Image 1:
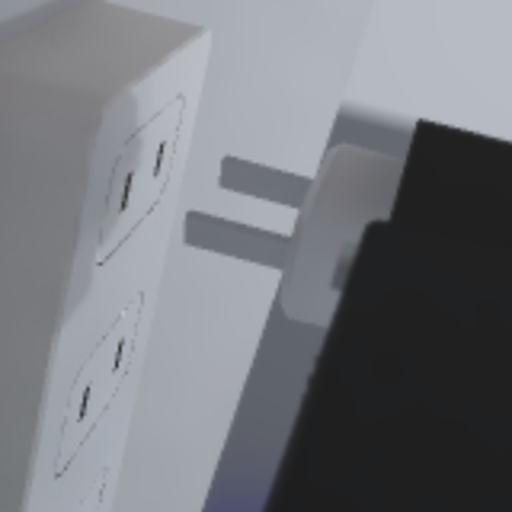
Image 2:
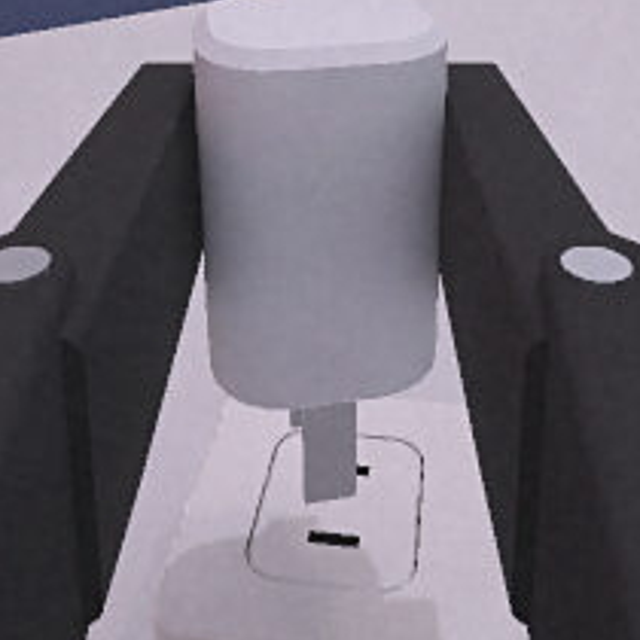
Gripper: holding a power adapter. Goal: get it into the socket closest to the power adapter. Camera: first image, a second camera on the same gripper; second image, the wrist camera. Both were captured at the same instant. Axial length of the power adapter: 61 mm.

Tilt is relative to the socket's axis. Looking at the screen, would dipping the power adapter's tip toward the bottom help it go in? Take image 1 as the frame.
Yes
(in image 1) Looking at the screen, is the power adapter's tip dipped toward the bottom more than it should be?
No
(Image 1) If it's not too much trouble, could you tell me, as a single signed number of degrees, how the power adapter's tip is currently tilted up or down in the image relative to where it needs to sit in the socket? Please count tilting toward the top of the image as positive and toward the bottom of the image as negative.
+1.9°
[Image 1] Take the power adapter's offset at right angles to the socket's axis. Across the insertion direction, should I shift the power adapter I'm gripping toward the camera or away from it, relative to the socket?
I should shift it away from the camera.
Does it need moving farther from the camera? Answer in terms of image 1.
Yes.
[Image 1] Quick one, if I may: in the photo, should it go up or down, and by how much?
Up, 1.4 mm
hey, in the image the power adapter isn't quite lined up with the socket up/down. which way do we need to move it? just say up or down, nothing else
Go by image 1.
up
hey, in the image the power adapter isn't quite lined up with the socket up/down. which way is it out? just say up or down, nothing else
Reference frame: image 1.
down
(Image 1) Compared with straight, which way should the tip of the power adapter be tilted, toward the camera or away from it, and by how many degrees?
Toward the camera, 2.6°
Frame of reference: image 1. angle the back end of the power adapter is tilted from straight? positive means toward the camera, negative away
+2.6°
